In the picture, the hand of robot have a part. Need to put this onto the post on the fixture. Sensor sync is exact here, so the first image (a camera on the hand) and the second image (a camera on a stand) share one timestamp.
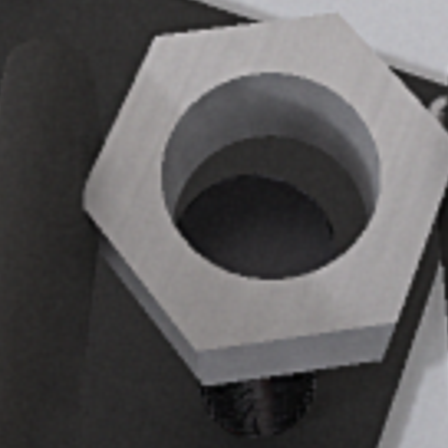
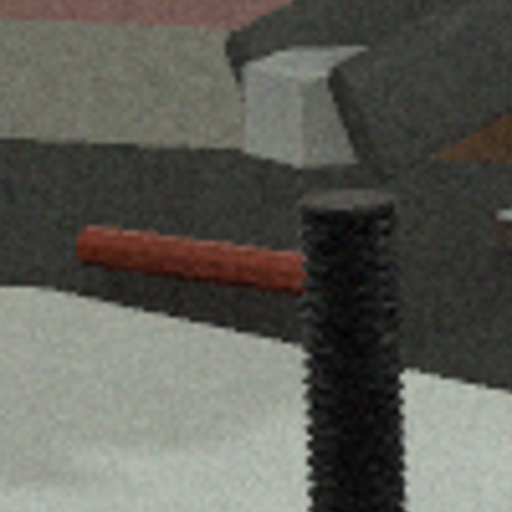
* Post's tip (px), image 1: [253, 251]
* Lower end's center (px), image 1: [270, 226]
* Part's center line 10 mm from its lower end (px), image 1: [270, 188]
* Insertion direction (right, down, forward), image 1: [0.00, 0.38, 0.93]
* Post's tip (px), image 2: [348, 198]
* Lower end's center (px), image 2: [342, 149]
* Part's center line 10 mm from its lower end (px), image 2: [340, 84]
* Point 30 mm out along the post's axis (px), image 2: [342, 5]
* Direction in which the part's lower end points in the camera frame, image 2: [0.02, 0.99, 0.13]
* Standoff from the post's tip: 7.5 mm
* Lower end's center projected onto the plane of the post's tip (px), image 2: [344, 197]
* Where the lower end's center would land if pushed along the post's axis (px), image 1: [269, 251]
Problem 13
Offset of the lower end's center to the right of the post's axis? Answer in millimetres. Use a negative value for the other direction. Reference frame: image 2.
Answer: -0.7
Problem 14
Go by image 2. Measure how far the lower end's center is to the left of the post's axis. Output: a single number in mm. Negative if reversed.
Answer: 0.7
